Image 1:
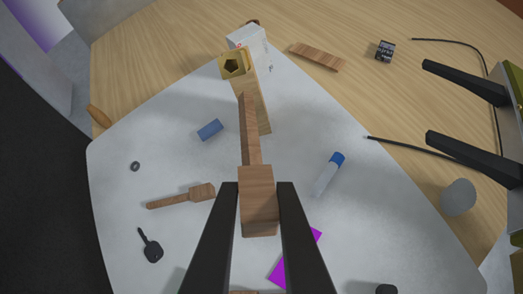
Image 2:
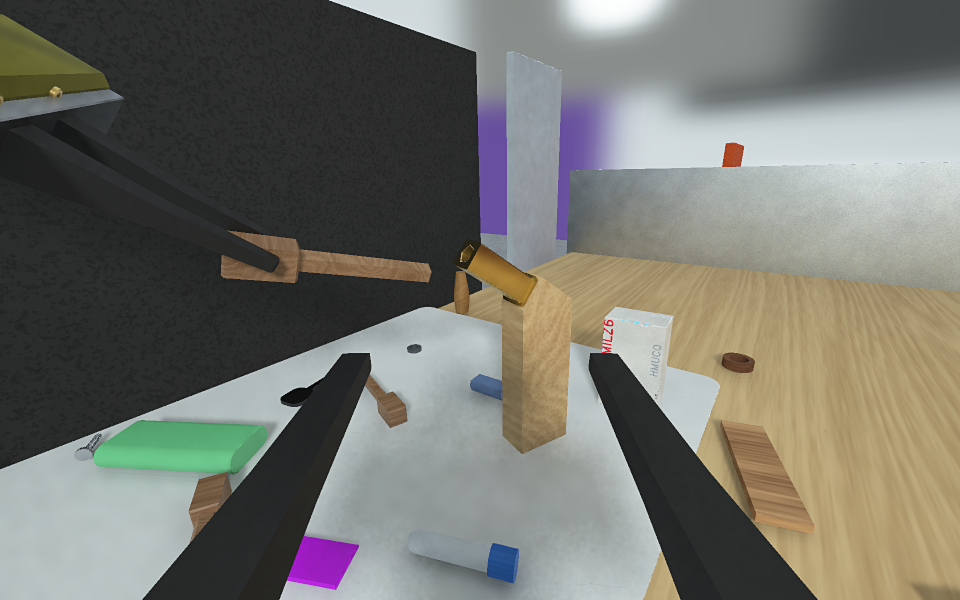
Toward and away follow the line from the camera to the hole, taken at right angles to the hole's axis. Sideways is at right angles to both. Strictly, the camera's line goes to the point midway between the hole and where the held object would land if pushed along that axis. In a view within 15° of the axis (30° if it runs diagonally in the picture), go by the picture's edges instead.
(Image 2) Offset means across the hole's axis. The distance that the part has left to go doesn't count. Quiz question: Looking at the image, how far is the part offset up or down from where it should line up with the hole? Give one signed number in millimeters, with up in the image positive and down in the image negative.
-20.1 mm

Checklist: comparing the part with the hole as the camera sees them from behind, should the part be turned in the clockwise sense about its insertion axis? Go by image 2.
No

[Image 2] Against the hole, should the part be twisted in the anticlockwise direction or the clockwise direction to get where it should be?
anticlockwise

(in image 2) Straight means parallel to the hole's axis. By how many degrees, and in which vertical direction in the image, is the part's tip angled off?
22° up
